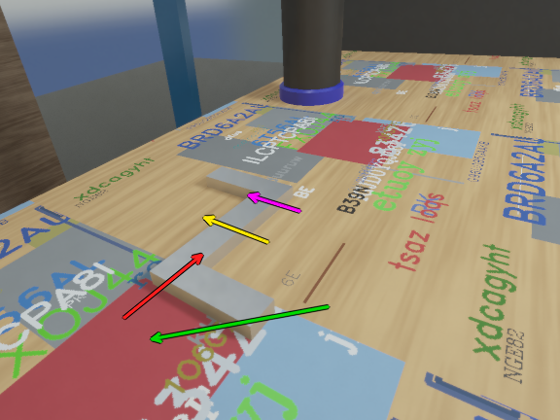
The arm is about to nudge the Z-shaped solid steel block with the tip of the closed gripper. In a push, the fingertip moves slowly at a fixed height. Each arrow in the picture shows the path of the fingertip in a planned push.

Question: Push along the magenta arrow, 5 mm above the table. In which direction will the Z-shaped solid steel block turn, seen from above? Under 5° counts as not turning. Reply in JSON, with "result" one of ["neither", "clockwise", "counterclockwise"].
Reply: {"result": "counterclockwise"}
